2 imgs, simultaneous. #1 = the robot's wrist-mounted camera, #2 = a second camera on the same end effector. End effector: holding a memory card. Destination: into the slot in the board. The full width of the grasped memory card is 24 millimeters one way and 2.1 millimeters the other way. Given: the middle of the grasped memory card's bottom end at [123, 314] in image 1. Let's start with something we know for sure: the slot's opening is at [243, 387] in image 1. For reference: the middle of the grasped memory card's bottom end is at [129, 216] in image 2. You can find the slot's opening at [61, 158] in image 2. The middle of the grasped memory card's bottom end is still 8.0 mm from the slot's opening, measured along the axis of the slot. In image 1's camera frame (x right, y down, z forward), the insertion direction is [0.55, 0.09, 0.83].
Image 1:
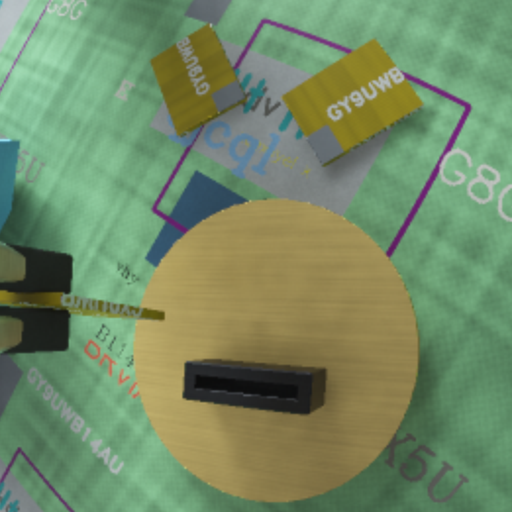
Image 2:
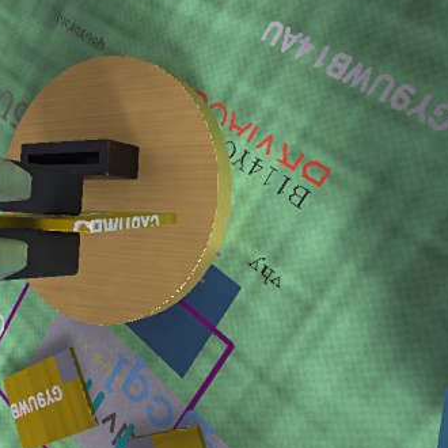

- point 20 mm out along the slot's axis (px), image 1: [203, 397]
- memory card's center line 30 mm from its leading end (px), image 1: [26, 298]
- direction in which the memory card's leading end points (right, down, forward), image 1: [0.59, 0.15, 0.79]
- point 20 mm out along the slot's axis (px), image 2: [3, 148]
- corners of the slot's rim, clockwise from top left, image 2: [27, 154], [98, 151], [98, 162], [27, 164]
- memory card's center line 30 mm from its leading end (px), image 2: [41, 223]
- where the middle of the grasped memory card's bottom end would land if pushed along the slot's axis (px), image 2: [148, 217]
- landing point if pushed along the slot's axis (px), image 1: [141, 315]
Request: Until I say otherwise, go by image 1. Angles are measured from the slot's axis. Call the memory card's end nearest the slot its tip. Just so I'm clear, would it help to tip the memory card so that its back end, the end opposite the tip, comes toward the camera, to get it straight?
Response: Yes
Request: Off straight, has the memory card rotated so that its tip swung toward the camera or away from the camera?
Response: Toward the camera
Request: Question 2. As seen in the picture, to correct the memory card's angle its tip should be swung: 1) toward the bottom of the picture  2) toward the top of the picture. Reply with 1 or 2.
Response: 2
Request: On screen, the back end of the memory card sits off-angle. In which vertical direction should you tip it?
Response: Down
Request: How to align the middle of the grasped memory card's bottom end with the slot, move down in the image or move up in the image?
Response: down
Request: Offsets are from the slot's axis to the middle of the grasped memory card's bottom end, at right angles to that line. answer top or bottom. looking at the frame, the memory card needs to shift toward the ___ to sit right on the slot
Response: bottom
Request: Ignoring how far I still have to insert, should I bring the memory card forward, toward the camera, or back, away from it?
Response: I should bring it forward.
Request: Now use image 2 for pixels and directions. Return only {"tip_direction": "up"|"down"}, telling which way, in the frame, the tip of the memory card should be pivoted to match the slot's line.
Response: {"tip_direction": "down"}
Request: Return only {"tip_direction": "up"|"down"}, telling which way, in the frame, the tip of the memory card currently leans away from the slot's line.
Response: {"tip_direction": "up"}
